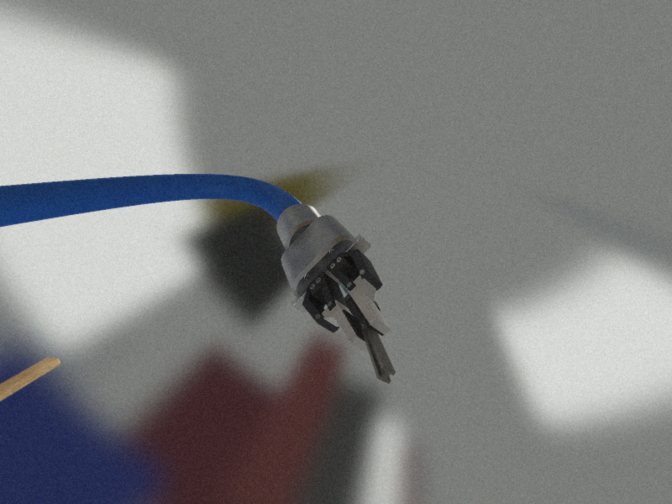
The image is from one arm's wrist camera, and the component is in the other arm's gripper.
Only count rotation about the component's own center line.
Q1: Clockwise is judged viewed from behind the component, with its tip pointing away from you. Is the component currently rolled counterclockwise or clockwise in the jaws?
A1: Clockwise

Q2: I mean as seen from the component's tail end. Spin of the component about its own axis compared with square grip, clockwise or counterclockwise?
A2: Clockwise

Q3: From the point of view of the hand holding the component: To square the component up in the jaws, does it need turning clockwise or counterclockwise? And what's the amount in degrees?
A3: 17° counterclockwise

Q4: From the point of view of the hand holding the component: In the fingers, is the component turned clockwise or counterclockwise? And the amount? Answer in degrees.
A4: 17° clockwise
